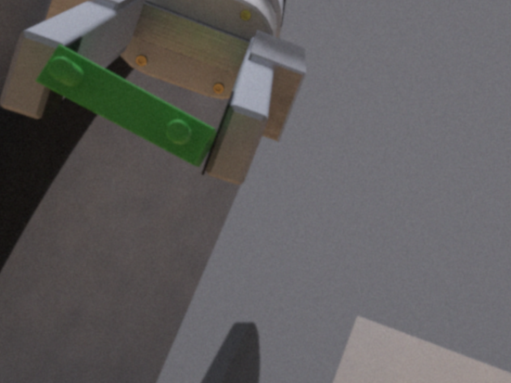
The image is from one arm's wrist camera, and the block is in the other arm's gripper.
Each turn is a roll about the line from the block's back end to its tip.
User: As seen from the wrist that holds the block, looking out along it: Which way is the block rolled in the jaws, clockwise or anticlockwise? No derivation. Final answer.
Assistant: anticlockwise

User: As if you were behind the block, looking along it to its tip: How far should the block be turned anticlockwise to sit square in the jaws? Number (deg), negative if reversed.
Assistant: -10

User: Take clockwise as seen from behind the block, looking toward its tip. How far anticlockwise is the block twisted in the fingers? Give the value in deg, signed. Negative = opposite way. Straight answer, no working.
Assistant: +10

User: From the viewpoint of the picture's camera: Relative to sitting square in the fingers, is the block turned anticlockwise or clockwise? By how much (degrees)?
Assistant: 10° clockwise
